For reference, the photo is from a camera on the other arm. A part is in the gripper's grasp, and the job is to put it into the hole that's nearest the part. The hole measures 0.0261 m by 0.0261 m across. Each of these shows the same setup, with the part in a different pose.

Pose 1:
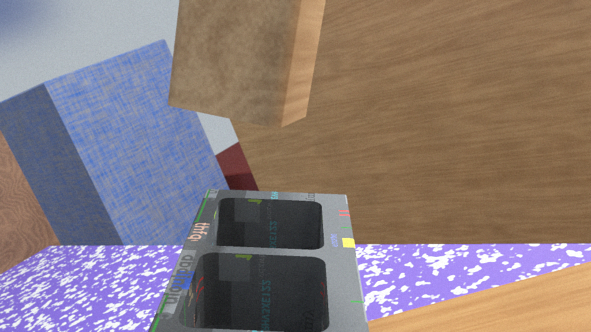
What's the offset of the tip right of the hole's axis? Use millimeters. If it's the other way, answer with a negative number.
-6.5
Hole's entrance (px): (267, 221)

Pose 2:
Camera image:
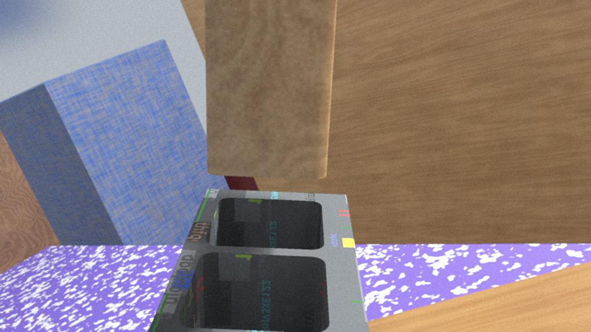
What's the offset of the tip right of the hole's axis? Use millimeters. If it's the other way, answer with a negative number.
0.0
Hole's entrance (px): (267, 221)

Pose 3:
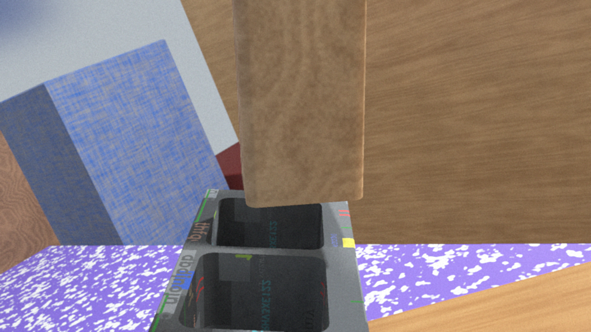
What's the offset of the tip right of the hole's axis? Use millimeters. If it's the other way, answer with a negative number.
6.8
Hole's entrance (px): (267, 221)

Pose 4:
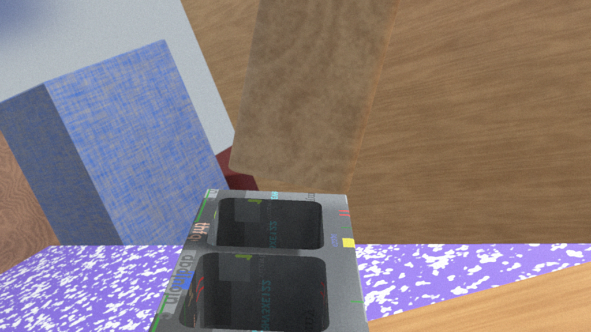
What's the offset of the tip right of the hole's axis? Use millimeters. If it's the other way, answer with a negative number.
4.6
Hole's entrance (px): (267, 221)

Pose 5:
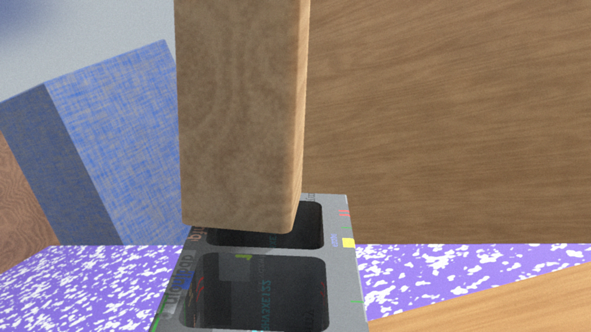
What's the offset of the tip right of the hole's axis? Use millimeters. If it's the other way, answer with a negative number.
-5.4
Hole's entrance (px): (267, 221)

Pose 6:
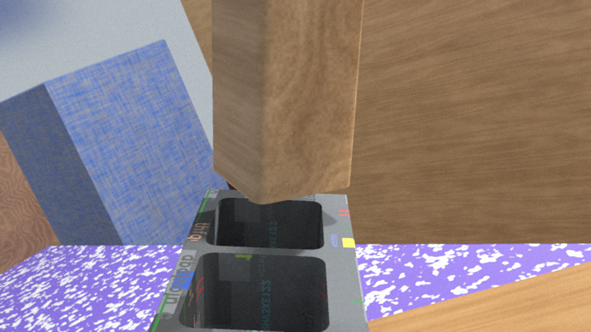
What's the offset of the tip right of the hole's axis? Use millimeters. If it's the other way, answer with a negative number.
2.6
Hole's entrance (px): (267, 221)

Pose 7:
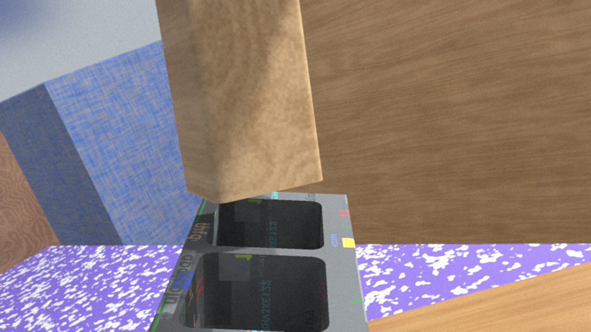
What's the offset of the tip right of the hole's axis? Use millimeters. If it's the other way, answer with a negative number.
-3.7
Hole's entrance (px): (267, 221)

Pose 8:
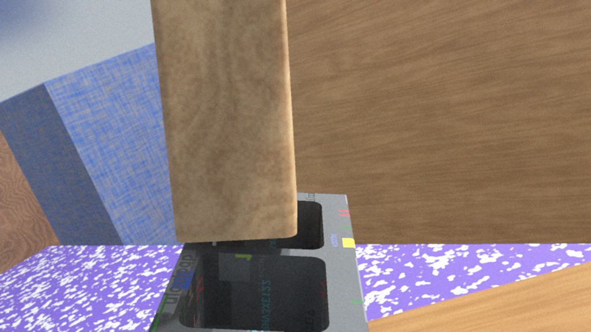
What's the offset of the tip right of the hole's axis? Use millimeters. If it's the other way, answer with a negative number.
-6.1
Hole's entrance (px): (267, 221)
